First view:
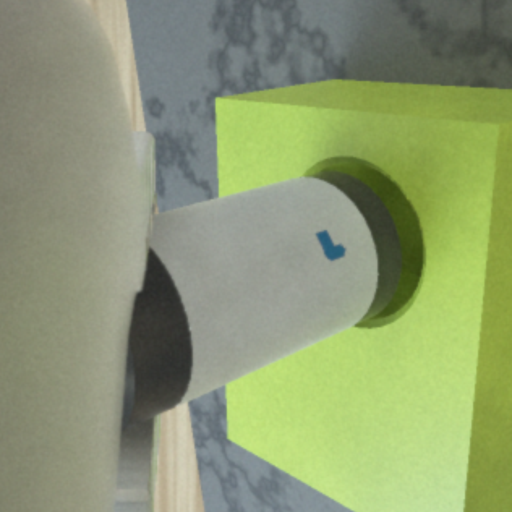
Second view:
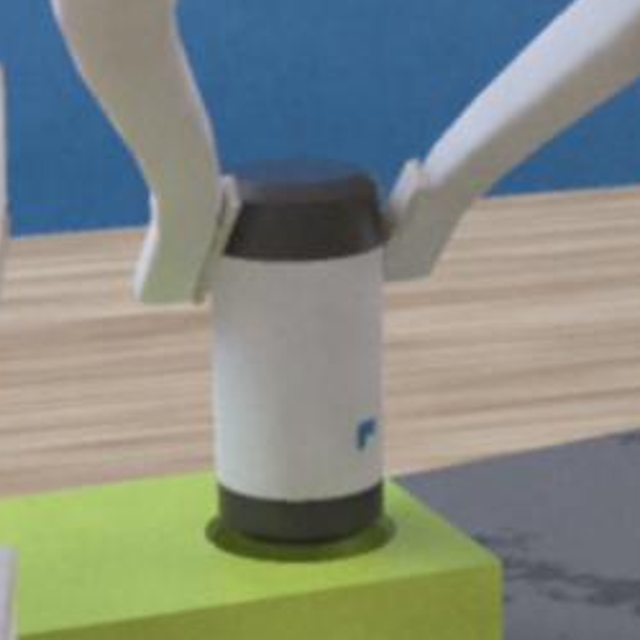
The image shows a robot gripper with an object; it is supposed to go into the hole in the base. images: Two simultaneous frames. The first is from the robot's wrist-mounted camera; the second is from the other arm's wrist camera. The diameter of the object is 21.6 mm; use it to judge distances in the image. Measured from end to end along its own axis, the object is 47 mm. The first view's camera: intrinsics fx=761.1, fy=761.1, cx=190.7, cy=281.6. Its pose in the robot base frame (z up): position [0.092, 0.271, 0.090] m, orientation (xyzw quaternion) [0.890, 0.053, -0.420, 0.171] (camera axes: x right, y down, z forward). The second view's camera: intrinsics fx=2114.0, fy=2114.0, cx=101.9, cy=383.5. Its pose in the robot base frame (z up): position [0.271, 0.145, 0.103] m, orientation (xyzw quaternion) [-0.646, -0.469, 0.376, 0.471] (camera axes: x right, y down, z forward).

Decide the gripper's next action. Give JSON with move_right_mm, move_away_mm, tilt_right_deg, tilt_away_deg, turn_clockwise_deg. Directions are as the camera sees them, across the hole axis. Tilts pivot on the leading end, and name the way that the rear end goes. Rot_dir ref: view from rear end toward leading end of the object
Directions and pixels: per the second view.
{"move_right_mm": -0.1, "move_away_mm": -0.1, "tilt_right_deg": 0, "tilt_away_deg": 0, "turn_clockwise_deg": 0}

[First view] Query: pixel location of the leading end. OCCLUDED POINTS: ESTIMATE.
(345, 244)

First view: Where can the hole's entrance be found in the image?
(349, 244)

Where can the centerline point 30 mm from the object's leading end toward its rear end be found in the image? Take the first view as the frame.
(181, 302)

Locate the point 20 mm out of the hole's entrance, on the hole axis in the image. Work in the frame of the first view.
(247, 280)

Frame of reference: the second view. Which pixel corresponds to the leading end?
(300, 523)

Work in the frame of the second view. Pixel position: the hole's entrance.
(300, 529)

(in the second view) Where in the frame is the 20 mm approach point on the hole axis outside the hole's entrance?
(297, 382)

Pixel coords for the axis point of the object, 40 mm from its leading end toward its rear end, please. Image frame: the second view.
(295, 222)

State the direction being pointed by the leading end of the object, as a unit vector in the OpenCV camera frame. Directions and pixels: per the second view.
[0.04, 0.96, 0.27]

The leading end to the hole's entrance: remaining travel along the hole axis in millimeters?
1 mm

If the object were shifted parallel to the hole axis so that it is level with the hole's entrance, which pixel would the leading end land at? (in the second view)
(301, 529)

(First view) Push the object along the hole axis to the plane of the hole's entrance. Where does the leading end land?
(349, 243)

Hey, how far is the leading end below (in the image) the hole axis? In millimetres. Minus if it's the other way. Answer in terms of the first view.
0

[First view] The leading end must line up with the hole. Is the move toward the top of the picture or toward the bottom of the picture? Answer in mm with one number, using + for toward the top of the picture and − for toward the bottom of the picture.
0
